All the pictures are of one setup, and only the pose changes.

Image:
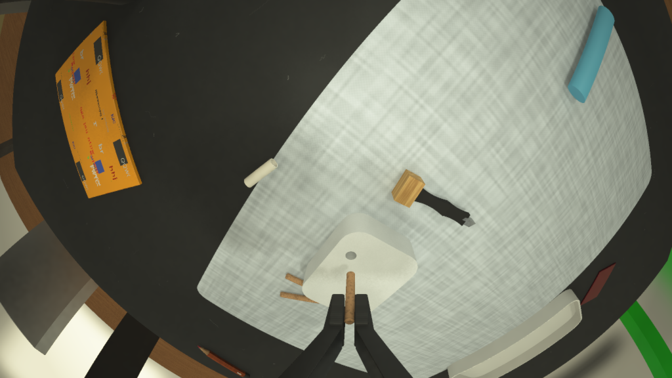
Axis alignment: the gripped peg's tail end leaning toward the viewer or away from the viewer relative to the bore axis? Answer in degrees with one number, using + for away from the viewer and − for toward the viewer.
0

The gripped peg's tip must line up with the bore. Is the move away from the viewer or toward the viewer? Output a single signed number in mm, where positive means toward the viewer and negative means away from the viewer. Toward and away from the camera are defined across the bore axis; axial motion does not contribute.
4.2

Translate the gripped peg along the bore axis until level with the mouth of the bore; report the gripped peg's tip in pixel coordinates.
[351, 261]

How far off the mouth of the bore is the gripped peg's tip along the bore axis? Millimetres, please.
10.4 mm

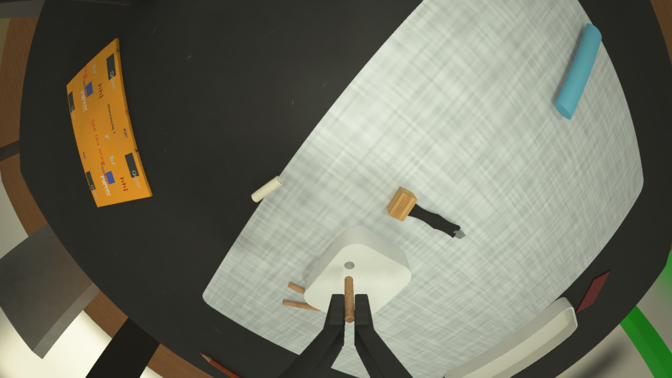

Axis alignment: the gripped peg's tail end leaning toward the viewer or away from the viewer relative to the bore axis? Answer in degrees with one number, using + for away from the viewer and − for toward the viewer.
-7

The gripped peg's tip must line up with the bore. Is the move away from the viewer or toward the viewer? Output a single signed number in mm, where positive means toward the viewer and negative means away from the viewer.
-4.3

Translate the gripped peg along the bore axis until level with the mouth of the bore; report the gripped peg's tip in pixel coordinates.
[349, 260]

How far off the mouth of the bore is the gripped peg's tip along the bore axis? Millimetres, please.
16.8 mm

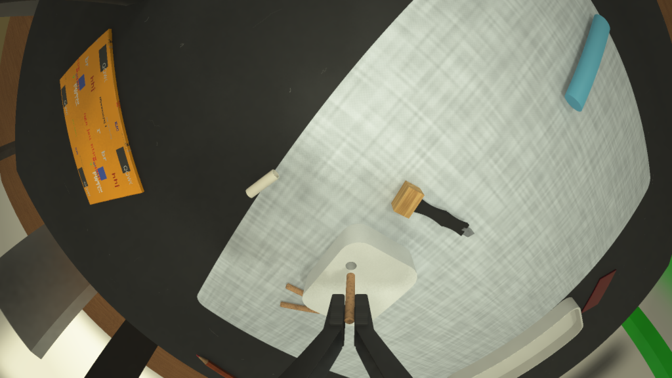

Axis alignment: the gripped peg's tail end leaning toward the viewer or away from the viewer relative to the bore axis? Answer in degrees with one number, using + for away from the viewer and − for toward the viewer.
0

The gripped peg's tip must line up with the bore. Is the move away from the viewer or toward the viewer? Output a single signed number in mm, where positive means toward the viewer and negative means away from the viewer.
0.0

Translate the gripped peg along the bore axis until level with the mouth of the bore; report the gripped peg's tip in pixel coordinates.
[351, 265]

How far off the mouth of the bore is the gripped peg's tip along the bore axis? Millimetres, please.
7.9 mm

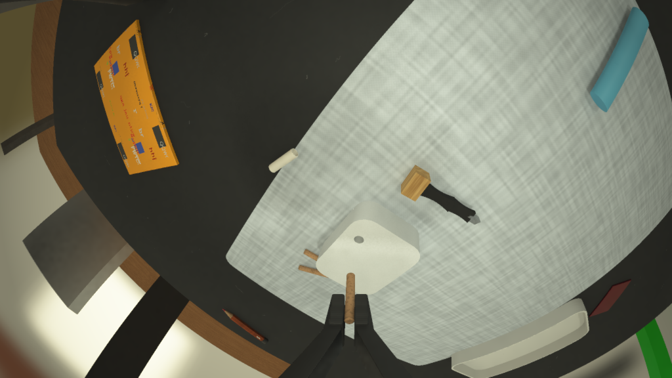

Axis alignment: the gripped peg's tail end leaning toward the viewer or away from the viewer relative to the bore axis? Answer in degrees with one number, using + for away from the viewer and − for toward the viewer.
-10

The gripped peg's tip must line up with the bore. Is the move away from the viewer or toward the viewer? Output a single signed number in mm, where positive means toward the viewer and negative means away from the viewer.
0.6

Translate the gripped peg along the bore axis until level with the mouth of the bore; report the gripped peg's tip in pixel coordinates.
[359, 240]

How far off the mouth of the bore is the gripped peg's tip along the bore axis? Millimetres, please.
28.7 mm

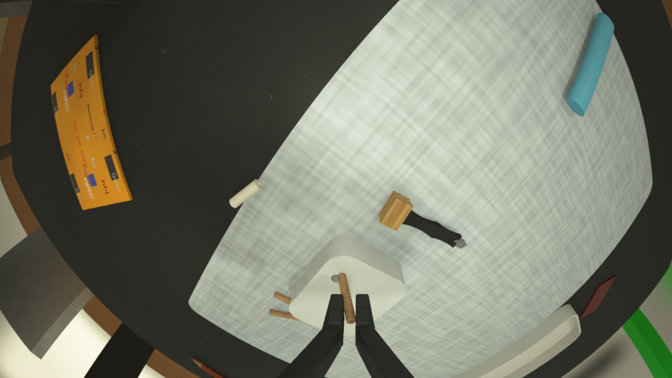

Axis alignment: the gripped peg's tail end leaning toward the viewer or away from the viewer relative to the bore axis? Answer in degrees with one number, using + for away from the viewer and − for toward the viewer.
-1

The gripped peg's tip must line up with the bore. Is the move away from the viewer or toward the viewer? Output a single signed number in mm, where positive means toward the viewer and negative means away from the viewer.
-3.4

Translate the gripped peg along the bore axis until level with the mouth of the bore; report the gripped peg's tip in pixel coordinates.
[341, 274]

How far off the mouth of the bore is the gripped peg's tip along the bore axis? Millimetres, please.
0.5 mm

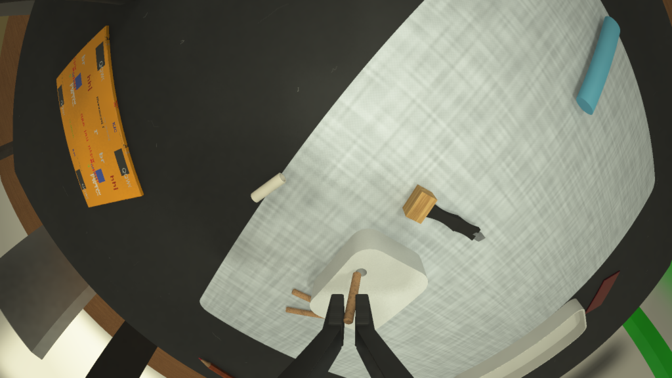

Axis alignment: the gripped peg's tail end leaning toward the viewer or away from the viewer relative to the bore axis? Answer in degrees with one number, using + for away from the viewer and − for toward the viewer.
2

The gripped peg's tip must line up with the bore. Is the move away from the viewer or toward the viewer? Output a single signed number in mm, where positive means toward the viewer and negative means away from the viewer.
-1.4

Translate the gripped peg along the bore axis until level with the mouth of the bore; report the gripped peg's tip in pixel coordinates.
[357, 270]

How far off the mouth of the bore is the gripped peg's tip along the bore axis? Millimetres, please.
2.6 mm
